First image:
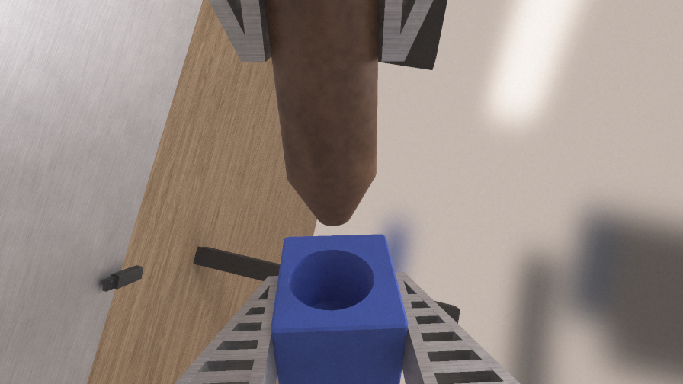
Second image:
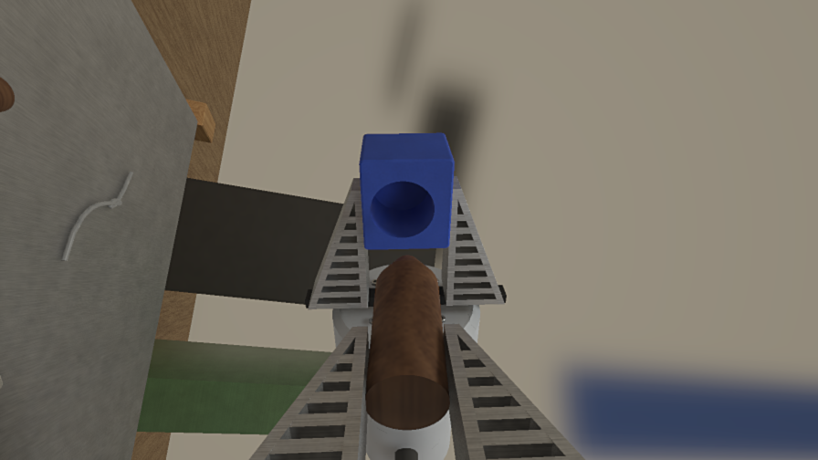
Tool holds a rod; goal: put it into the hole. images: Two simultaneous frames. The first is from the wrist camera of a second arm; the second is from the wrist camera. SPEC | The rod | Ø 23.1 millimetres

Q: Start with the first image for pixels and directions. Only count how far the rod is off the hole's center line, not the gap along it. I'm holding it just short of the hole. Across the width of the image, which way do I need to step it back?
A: To the left.
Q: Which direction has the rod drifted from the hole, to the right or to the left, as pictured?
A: It has drifted to the right.
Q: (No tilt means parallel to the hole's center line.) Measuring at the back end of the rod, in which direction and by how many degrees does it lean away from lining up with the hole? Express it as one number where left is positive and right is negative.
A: +2°
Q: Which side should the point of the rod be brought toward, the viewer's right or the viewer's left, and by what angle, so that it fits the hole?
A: The viewer's left, 2°
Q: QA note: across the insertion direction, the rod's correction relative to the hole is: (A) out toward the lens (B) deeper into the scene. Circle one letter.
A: B
